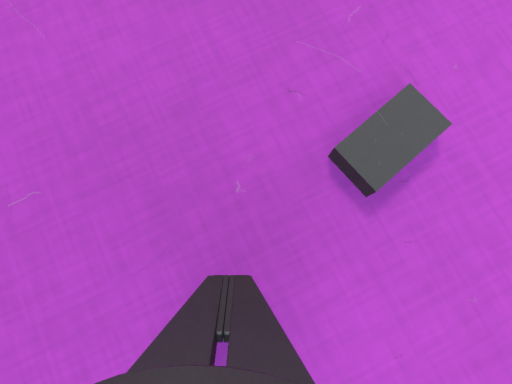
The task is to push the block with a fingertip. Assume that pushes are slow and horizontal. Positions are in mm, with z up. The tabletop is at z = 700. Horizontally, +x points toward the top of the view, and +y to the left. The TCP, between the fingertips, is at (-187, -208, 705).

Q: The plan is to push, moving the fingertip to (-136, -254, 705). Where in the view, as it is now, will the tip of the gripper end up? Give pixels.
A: (348, 144)

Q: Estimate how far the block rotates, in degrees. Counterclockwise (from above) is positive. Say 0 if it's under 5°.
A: -8

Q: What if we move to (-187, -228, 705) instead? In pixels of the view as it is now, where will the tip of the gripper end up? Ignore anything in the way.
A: (282, 278)
